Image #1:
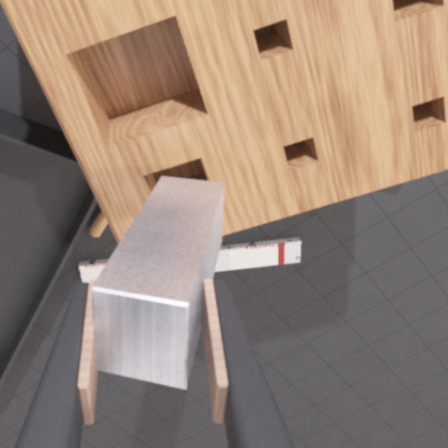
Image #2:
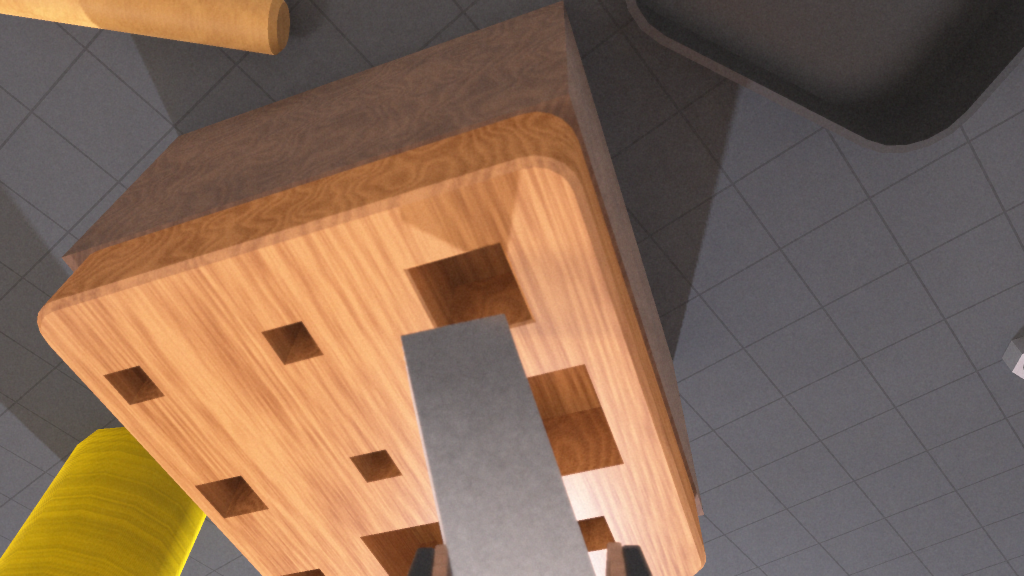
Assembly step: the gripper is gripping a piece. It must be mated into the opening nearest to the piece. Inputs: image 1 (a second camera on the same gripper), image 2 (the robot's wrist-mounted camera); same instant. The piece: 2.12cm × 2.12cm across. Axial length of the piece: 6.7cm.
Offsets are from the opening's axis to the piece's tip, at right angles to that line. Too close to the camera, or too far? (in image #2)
Too far.
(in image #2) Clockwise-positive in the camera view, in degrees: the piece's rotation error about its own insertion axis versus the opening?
18.1°
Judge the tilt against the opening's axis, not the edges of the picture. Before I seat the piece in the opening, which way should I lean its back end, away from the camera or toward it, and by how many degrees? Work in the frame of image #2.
Toward the camera, by 9.4 degrees.
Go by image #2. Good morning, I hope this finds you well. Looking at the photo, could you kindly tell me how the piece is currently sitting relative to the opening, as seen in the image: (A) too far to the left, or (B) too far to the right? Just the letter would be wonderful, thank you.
A
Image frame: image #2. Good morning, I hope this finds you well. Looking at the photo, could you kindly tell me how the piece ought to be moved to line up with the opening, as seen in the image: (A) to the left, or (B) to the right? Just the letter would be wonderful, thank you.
B
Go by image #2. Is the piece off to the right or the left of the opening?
It's off to the left.
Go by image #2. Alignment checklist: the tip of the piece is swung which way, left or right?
left
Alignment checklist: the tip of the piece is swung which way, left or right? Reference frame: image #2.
left
